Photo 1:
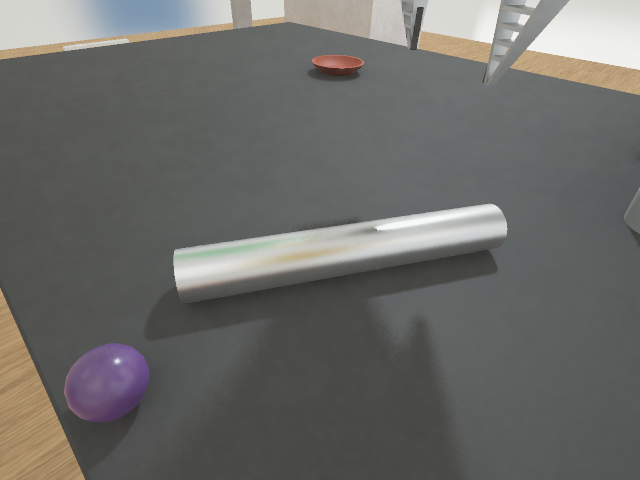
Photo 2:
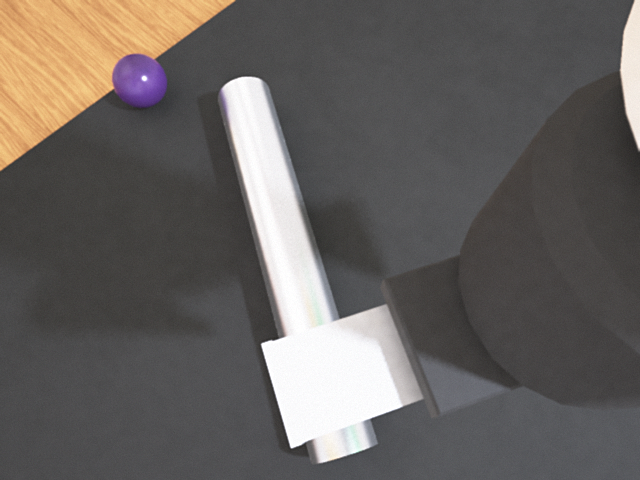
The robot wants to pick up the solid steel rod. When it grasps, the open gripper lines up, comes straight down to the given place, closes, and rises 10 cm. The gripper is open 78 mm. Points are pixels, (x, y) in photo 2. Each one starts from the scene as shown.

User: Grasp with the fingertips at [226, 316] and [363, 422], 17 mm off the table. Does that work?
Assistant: No

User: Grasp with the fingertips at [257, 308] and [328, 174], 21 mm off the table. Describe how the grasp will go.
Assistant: It slips out of the fingers as they lift.
